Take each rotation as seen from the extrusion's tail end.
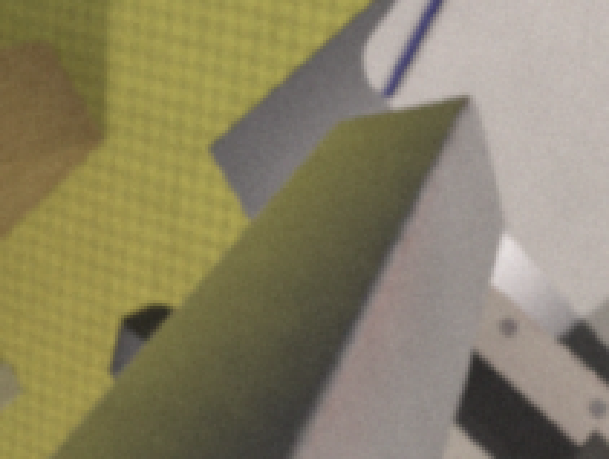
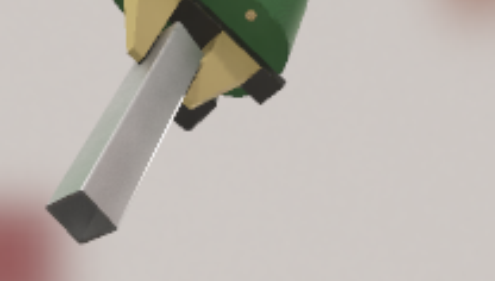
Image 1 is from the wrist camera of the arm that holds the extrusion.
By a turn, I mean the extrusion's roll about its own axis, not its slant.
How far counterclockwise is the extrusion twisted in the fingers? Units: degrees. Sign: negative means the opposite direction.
+12
